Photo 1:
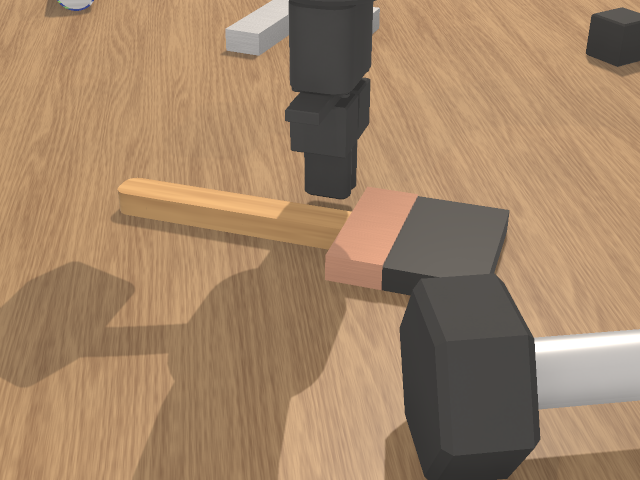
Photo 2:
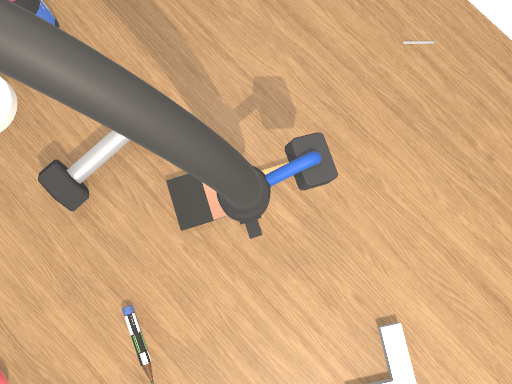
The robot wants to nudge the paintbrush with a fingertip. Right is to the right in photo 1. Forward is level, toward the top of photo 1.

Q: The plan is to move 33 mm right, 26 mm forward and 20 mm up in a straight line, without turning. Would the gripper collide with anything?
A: No
